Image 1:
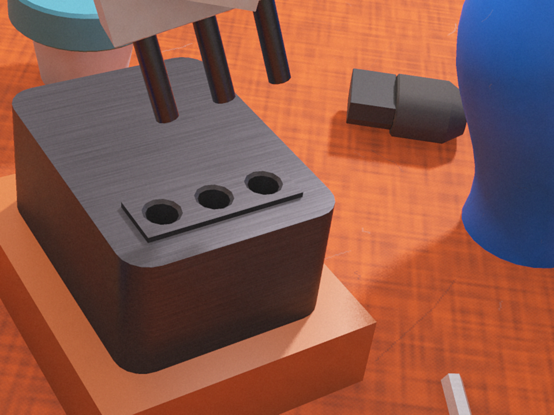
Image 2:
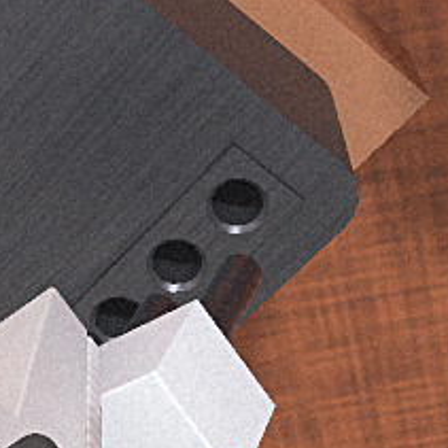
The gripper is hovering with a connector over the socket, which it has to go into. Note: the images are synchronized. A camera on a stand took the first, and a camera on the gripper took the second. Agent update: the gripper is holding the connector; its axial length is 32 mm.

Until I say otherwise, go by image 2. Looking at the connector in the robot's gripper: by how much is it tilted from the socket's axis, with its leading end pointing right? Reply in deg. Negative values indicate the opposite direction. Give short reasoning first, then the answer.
Leading end at (160, 311)
10 mm back along its center line: (130, 358)
If it were straight, that would be at (159, 361)
The difference has a component of 28.4 px left
At about 9.13 px/mm, that's 28.4 / 9.13 = 3.1 mm
Its rear end leans asin(3.1 / 10) = 18° that way, so its leading end points right
So: 18
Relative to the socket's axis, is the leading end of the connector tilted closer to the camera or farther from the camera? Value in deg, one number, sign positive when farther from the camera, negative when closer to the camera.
-1
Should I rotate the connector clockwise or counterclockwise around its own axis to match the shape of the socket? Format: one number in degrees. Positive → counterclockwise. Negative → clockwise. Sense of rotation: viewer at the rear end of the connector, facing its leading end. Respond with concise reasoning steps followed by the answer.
Across its leading end, its midline runs from (150, 296) to (171, 325)
Matched to the socket, that would run from (147, 298) to (174, 323)
So it's rolled about 12° clockwise
So: 12
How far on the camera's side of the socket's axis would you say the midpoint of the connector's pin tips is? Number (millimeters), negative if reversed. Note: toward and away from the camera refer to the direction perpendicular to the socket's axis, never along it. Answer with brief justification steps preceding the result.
Image 2: leading end at (160, 311), socket at (176, 265)
Image 1: leading end at (224, 97), socket at (214, 196)
Let g be the gap along the axis, d the offset away from image 2's camera, and s the offset to the right in image 2
s ≈ -1.8 mm
In image 2 it looks 5.3 mm out along the axis: 0.51 g + 0.86 d + 0.01 s = 5.3
In image 1 it looks 19.9 mm out along the axis: 0.79 g - 0.59 d - 0.19 s = 19.9
Solving: g = 20.4 mm, d = -5.9 mm
So: 5.9
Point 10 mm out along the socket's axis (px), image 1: (217, 158)
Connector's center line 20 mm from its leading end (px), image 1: (200, 6)
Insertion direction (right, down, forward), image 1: [-0.11, 0.78, 0.62]
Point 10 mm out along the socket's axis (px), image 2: (176, 306)
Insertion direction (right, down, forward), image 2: [0.07, -0.42, 0.90]
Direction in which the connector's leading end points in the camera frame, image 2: [0.38, -0.41, 0.83]
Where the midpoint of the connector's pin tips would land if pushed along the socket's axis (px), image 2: (163, 226)
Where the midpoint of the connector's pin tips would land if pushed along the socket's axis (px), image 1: (216, 178)
